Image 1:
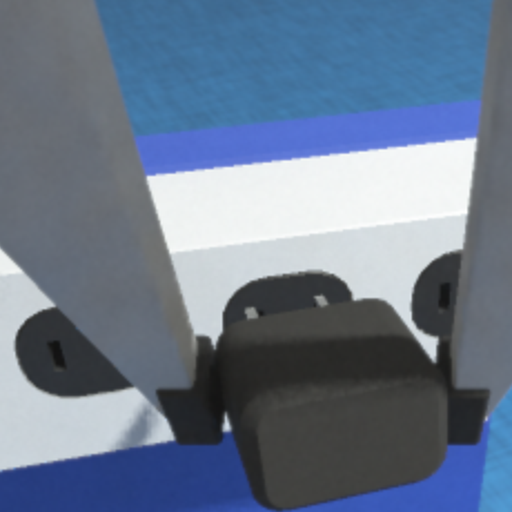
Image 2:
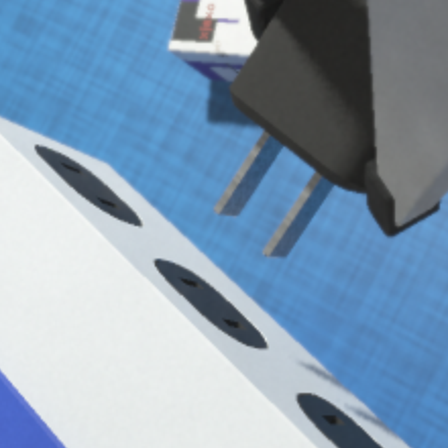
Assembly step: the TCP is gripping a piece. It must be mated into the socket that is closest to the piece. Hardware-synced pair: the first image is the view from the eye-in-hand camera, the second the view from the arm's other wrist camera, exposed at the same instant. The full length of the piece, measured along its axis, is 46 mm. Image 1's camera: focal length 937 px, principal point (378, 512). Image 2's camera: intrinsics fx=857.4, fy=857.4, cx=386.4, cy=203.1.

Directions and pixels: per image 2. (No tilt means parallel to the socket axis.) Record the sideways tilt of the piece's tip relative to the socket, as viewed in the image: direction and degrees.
Right, 5°
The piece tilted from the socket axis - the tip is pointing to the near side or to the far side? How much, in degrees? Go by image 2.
far side, 8°
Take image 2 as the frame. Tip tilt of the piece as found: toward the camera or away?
As found, the tip is tilted 8° away from the camera.
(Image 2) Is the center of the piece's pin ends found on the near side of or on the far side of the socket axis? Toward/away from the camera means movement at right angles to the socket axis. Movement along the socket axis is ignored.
near side
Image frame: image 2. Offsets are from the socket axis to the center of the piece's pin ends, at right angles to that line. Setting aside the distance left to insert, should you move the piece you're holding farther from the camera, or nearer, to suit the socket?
Farther
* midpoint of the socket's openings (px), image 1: (289, 321)
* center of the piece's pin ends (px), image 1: (286, 317)
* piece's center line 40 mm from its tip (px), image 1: (342, 426)
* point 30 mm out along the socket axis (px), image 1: (325, 412)
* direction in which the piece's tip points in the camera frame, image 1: [-0.29, -0.57, 0.77]
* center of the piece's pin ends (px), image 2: (248, 234)
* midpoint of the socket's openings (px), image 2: (212, 303)
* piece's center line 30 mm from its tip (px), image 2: (341, 94)
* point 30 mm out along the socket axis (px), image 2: (308, 182)
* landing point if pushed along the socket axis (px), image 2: (191, 308)
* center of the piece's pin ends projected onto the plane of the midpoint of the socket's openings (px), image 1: (267, 269)
